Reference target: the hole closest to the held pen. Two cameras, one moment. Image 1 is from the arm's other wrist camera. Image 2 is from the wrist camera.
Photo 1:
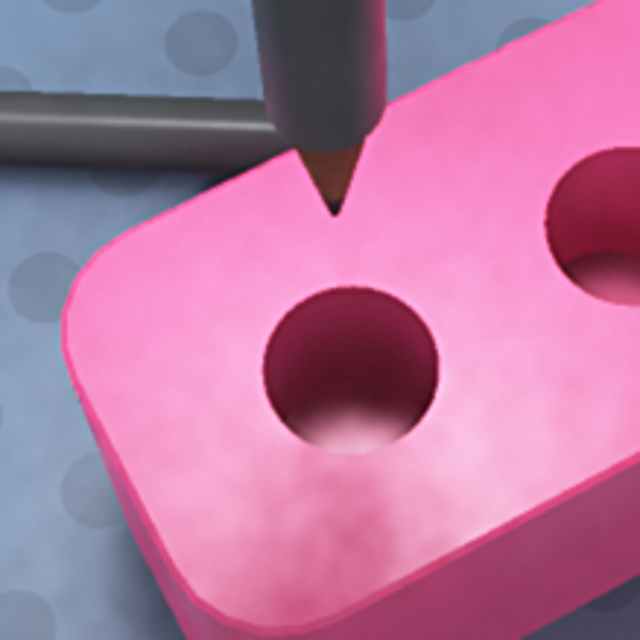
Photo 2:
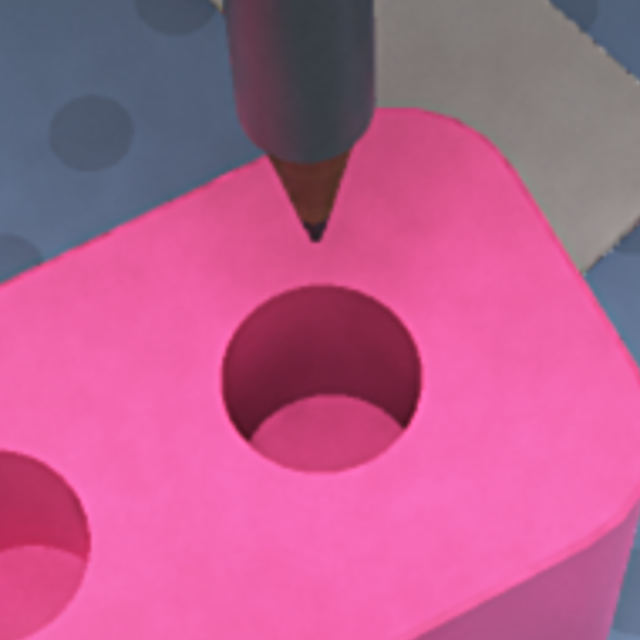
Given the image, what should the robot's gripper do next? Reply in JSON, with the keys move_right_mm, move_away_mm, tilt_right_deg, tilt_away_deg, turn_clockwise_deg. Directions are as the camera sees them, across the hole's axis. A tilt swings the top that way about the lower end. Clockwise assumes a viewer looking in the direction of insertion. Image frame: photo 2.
{"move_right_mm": -0.4, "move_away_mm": 1.8, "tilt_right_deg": 0, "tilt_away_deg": 0, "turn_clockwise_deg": 0}
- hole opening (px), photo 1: (351, 368)
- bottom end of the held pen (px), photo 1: (334, 212)
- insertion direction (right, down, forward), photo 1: [0.00, 0.38, 0.93]
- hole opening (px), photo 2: (321, 377)
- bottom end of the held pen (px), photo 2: (316, 237)
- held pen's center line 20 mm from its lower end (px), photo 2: (306, 109)
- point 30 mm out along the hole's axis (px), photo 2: (309, 229)
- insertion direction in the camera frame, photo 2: [0.00, 0.36, 0.93]
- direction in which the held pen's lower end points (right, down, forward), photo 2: [0.00, 0.37, 0.93]
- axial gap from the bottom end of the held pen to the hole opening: 32.4 mm
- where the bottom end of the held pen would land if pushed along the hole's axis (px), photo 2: (328, 397)
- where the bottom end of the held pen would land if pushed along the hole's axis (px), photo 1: (345, 351)
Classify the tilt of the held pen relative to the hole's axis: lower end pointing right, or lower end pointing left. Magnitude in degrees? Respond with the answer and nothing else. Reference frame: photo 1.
0 deg
